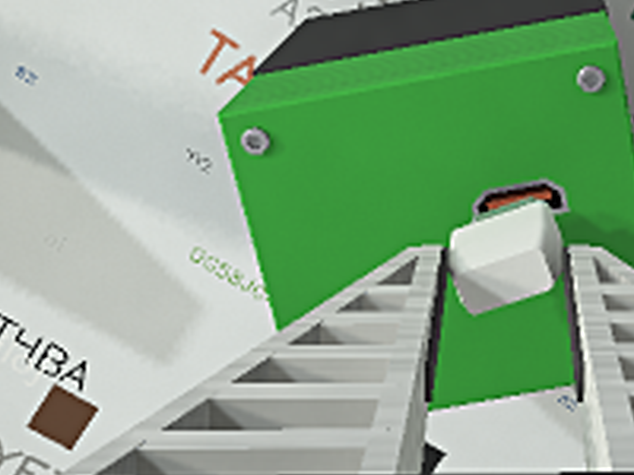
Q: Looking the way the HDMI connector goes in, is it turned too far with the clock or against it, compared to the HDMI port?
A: Against it
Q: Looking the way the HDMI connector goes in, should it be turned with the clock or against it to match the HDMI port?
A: With it
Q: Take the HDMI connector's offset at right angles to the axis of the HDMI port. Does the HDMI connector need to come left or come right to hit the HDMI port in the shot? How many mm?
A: Right, 2 mm
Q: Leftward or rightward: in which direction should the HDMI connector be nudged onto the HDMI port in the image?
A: Rightward
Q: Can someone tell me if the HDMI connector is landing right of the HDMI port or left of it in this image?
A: It's landing left of it.
